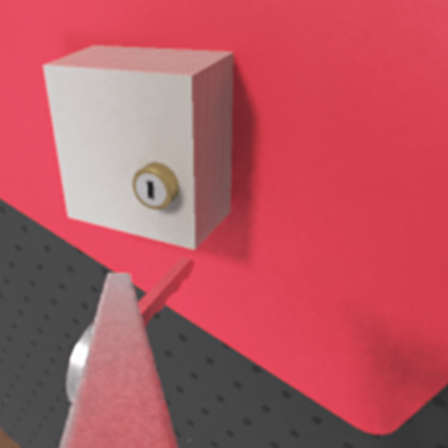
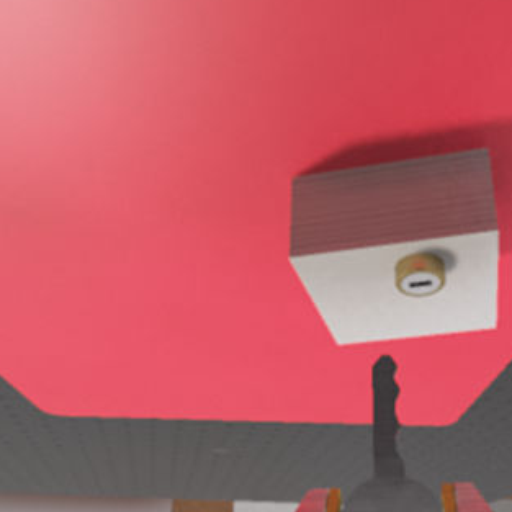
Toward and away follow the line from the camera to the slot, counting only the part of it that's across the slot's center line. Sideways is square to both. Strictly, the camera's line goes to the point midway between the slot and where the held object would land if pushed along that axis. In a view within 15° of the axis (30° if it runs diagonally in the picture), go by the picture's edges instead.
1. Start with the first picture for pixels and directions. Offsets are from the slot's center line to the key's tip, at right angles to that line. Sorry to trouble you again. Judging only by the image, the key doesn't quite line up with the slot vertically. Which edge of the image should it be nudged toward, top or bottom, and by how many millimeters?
Top, 25.3 mm
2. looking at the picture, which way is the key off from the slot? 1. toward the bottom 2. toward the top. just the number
1
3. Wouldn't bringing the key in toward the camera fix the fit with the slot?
No
